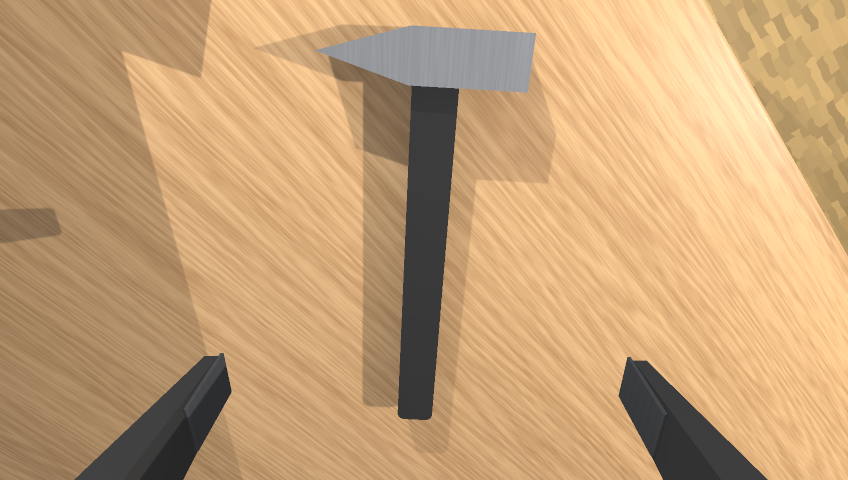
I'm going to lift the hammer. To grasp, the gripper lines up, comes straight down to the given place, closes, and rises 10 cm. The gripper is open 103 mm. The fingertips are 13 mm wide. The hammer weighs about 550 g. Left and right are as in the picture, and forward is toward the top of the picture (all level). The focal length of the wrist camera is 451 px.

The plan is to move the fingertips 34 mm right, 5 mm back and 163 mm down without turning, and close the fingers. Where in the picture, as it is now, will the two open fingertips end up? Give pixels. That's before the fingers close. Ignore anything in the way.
(397, 196) and (569, 197)

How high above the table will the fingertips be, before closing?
7 mm

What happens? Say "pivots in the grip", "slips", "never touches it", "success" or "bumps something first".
pivots in the grip

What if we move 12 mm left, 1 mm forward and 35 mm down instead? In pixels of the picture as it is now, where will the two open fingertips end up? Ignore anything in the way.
(233, 298) and (544, 301)

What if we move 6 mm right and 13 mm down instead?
(267, 341) and (624, 345)

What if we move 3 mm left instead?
(217, 372) and (612, 376)

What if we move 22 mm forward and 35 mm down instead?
(261, 242) and (590, 245)

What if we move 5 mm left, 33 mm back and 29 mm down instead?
(263, 393) and (558, 396)

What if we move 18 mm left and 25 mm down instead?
(203, 319) and (534, 322)

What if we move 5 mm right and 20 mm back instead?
(257, 430) and (626, 434)

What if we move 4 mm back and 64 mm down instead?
(295, 271) and (556, 274)
